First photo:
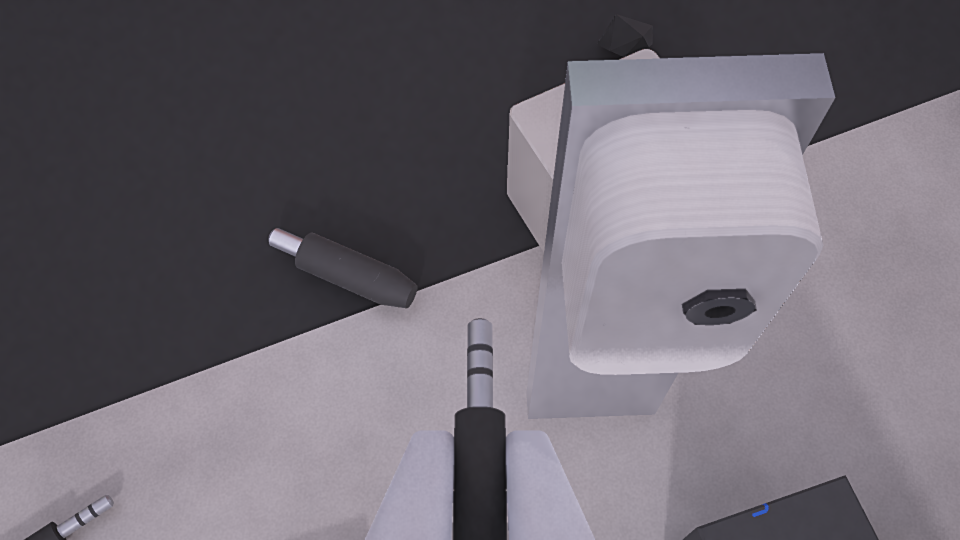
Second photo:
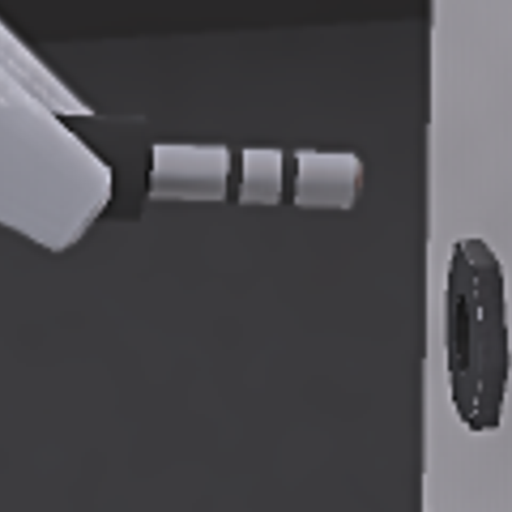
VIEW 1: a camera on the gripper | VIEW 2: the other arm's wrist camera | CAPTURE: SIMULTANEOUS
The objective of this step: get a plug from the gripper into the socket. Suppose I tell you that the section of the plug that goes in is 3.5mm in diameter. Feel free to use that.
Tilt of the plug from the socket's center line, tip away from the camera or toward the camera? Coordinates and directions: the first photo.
away
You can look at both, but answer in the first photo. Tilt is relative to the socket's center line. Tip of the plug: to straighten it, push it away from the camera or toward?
Toward
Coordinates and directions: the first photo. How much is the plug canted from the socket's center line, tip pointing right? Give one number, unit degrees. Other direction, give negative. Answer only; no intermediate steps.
1
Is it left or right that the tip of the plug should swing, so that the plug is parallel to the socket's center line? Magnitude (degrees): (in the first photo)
left, 1 degree
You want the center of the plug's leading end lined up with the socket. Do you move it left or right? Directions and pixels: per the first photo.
right
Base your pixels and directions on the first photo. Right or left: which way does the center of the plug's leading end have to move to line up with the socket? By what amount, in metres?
right, 0.0334 m
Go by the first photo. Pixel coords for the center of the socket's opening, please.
(720, 311)
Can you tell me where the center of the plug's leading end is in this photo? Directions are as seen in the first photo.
(479, 322)
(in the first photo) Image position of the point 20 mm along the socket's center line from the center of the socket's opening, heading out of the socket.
(743, 452)
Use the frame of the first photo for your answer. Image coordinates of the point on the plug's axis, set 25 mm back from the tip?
(479, 498)
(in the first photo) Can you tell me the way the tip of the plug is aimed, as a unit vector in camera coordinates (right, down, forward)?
[0.00, -0.86, 0.52]
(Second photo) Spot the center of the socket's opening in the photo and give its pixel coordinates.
(463, 334)
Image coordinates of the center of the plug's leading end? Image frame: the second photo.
(359, 181)
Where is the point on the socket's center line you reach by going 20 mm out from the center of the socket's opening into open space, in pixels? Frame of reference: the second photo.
(89, 347)
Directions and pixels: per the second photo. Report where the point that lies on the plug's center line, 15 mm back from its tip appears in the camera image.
(126, 169)
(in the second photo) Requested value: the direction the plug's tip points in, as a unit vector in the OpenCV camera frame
[1.00, 0.05, -0.03]
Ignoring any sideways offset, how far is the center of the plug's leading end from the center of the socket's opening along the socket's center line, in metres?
0.0003 m
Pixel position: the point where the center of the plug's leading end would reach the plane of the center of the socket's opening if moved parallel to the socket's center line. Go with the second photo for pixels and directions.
(363, 181)
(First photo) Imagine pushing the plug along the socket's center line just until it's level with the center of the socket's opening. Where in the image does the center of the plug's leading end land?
(479, 320)
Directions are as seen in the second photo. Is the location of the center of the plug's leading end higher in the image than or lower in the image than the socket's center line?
higher
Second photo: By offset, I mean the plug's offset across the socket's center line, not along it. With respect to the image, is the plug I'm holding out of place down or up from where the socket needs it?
up
